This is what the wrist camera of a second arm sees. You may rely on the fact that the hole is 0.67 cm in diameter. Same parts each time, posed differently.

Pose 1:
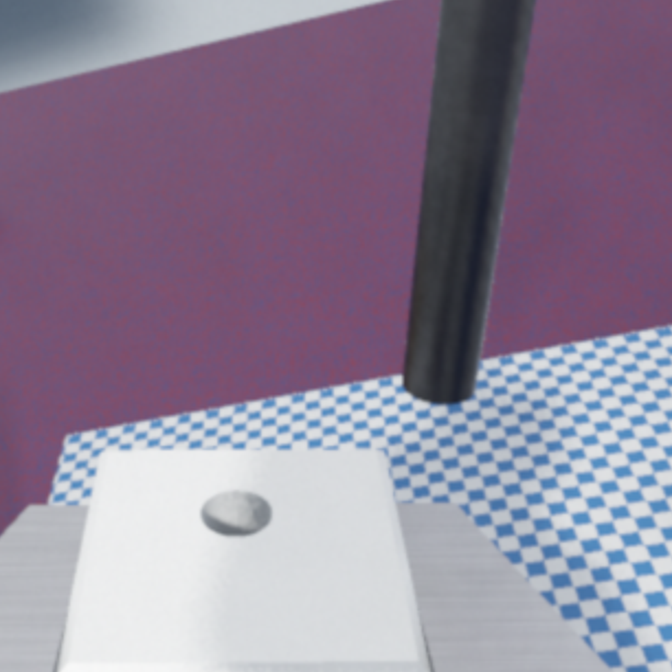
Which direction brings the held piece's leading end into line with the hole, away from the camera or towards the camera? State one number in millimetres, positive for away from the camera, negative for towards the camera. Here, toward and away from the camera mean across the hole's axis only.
-5.7

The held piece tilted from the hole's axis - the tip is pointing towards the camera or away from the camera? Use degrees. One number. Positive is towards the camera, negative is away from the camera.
0

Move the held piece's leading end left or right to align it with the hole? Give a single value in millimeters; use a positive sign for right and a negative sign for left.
-17.5

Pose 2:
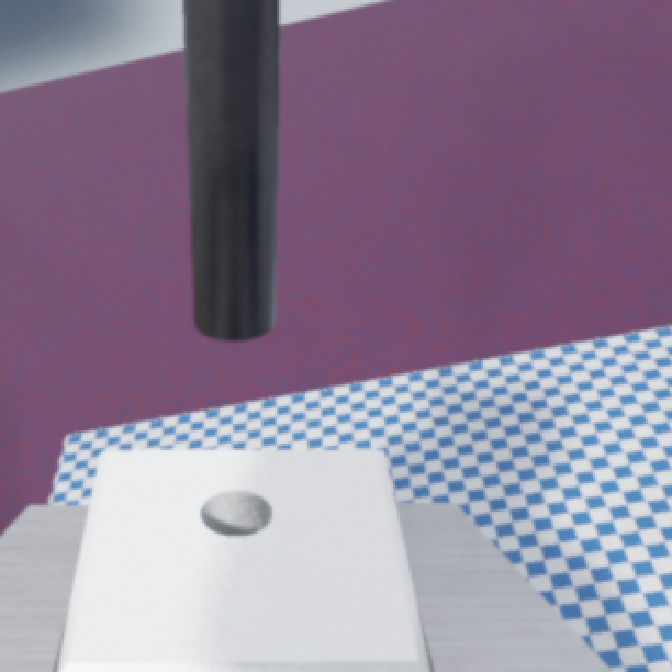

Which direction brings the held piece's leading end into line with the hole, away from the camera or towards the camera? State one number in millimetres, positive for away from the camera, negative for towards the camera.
0.0

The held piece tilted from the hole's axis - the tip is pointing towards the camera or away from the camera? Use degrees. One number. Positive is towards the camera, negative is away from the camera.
0

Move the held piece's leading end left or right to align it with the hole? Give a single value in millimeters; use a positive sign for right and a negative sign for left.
0.0

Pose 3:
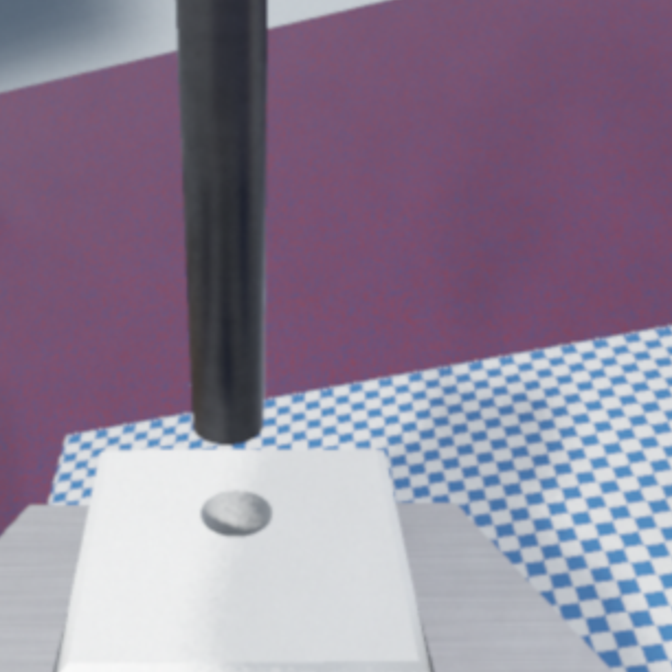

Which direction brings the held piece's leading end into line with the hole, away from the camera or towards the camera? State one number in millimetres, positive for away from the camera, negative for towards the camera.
-3.6

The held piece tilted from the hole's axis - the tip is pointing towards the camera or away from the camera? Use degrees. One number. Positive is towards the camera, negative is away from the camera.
0

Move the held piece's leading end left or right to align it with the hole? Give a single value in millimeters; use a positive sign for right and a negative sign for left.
0.7

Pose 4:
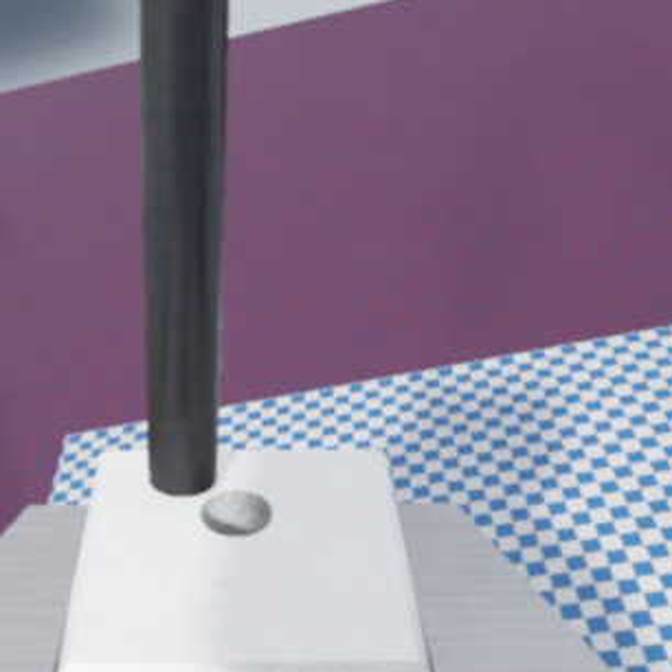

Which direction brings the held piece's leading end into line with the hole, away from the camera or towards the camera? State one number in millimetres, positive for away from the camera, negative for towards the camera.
-3.7

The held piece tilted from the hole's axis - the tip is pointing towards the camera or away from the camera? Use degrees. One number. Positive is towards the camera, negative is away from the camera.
3

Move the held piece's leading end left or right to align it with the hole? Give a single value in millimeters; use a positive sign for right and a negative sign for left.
4.9

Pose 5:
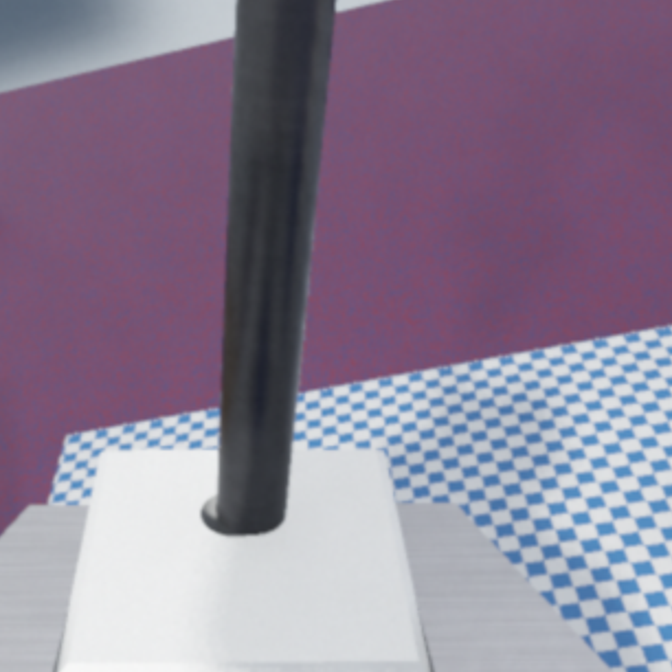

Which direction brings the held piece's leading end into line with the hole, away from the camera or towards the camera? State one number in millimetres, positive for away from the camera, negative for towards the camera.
0.1

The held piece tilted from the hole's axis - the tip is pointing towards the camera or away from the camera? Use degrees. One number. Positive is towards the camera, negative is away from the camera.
-2

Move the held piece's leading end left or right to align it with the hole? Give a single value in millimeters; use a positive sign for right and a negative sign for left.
-1.4

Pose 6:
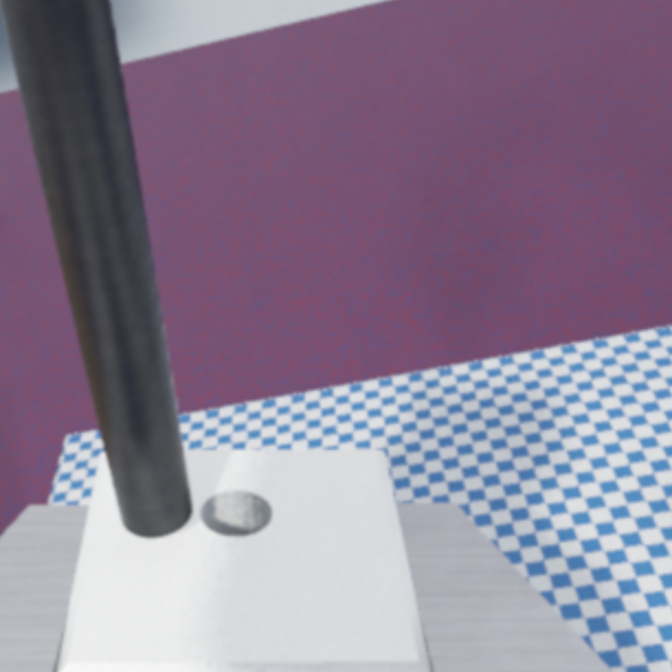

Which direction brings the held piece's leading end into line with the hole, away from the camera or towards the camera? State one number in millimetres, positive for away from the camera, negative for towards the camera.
2.5

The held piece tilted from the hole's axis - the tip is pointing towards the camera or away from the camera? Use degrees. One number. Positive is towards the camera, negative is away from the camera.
-6

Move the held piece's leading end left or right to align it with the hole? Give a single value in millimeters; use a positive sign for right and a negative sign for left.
7.1
